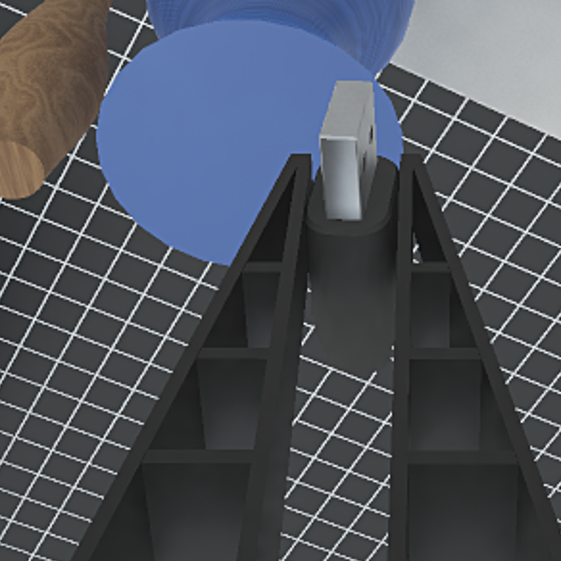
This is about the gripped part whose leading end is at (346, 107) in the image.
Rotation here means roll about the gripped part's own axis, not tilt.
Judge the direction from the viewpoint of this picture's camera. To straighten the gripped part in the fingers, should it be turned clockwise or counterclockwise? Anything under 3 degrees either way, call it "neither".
Counterclockwise

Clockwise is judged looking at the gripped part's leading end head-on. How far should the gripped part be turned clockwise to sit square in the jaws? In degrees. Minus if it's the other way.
-7

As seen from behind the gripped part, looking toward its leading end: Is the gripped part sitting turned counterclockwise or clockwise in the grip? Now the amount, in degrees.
Counterclockwise, 7 degrees
